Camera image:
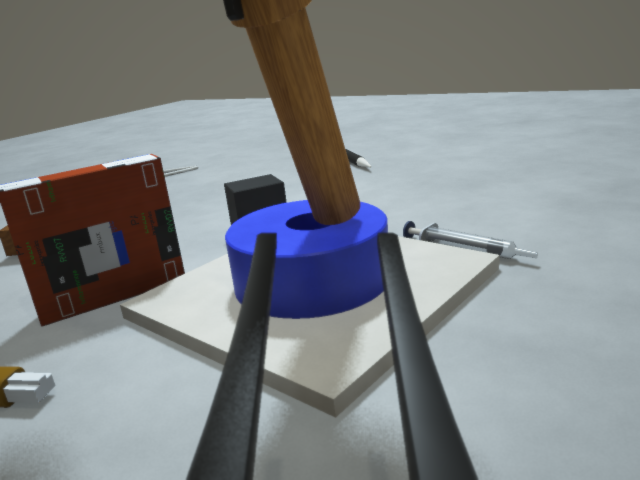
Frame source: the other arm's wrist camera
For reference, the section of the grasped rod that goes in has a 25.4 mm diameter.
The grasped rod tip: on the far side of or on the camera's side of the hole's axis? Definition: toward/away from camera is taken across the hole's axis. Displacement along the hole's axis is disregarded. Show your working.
Tip at x=336, y=208, hole at x=311, y=220
Gap along the axis ≈ 6.9 mm
Pushed straight in, it lands at x=337, y=221
Its miss has a component of 3.2 px towards the camera
Scale that way ≈ 0.63 px/mm
Offset = 3.2 / 0.63 = 5.1 mm
Final answer: camera's side

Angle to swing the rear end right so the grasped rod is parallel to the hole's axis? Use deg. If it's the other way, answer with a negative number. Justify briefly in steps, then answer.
Tip at x=336, y=208
50 mm back along its center line: x=309, y=125
If it were straight, that would be at x=327, y=110
The difference has a component of 19.0 px left
At about 2.12 px/mm, that's 19.0 / 2.12 = 9.0 mm
Its rear end leans asin(9.0 / 50) = 10° that way, so its tip points right
Final answer: 10

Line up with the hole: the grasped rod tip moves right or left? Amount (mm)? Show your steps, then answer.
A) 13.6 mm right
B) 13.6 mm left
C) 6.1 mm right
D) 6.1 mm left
Tip at x=336, y=208, hole at x=311, y=220
Gap along the axis ≈ 6.9 mm
Pushed straight in, it lands at x=337, y=221
Its miss has a component of 25.8 px right
Scale that way ≈ 1.9 px/mm
Offset = 25.8 / 1.9 = 13.6 mm
Final answer: B

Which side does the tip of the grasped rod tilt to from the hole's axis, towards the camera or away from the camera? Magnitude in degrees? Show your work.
If it were straight, the grasped rod would be seen about 72° from end-on
It's seen about 53° from end-on
Its rear end leans 72 - 53 = 19° towards the camera, so its tip points away from the camera
Final answer: away, 19 degrees

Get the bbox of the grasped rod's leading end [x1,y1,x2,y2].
[313, 193, 360, 225]

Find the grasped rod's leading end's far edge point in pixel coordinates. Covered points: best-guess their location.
x=333, y=195

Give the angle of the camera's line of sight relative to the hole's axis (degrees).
71 degrees

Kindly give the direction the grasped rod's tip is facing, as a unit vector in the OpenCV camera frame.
[0.26, 0.73, 0.63]
